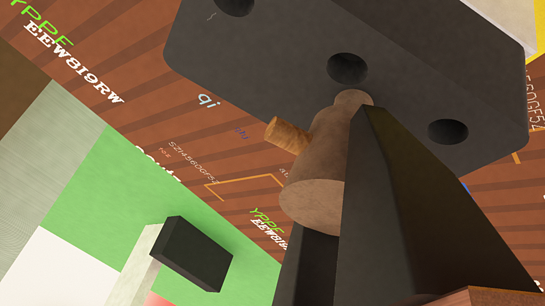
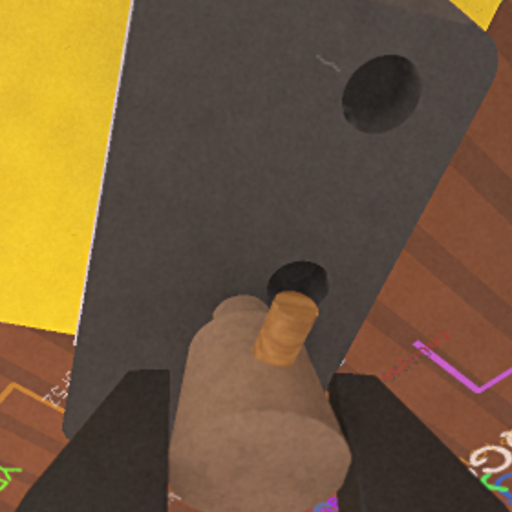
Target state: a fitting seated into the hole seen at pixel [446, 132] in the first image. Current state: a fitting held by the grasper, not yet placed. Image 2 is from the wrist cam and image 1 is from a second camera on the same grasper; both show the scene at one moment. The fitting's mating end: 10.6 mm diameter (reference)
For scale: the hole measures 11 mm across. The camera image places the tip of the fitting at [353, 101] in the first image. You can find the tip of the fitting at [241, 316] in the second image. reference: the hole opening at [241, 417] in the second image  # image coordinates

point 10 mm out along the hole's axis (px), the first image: [444, 161]
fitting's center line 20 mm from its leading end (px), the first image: [343, 160]
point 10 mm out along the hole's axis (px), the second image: [245, 453]
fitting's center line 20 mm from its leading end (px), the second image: [249, 398]
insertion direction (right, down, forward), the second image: [0.03, -0.68, 0.73]
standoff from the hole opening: 0 mm
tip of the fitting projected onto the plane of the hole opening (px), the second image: [241, 315]
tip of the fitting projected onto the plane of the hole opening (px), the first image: [354, 100]
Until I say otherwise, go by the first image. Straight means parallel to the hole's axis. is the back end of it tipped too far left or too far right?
right
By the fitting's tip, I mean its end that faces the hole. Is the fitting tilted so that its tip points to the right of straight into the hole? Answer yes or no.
no
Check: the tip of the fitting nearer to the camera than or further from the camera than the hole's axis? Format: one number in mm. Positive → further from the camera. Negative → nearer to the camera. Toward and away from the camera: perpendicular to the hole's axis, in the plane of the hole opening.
-8
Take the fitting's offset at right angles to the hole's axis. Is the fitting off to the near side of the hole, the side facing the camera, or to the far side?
near
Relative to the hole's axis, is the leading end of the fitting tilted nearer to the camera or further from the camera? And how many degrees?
1° nearer
